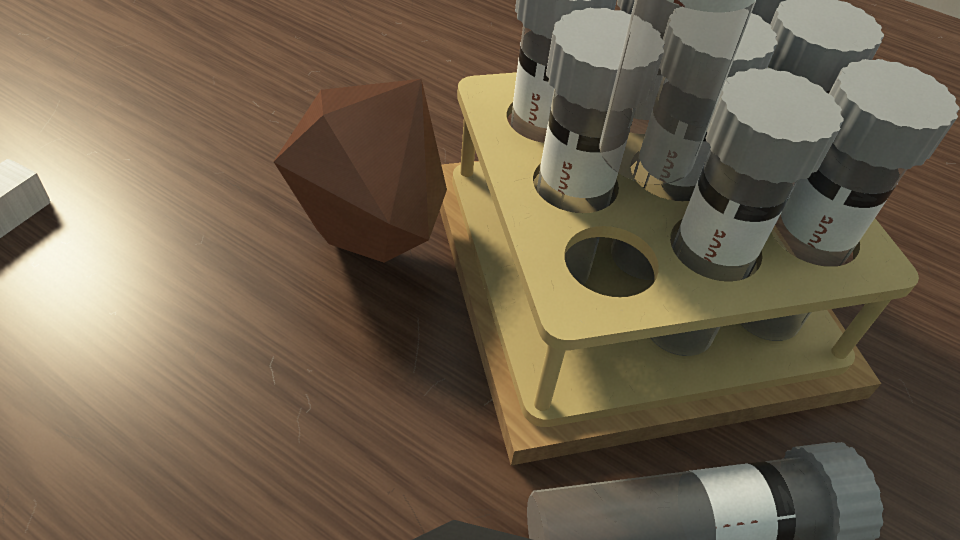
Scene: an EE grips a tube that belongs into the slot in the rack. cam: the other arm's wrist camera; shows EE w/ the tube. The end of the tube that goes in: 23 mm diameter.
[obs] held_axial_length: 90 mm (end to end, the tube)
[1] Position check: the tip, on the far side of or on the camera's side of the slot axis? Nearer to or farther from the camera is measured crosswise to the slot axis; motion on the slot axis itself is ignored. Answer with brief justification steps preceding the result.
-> Tip at (645, 155), slot at (611, 260)
Gap along the axis ≈ 37.2 mm
Pushed straight in, it lands at (614, 257)
Its miss has a component of 3.6 px away from the camera
Scale that way ≈ 2.58 px/mm
Offset = 3.6 / 2.58 = 1.4 mm
Answer: far side

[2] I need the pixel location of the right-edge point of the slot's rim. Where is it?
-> (657, 274)

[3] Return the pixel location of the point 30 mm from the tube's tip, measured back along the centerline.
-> (679, 46)

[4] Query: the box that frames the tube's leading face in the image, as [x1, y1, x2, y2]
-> [603, 128, 688, 184]

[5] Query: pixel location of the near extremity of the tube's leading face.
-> (637, 181)

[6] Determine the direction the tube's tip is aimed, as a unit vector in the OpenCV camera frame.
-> [-0.07, 0.65, 0.75]

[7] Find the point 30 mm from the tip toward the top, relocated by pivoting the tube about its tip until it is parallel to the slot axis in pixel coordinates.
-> (679, 46)
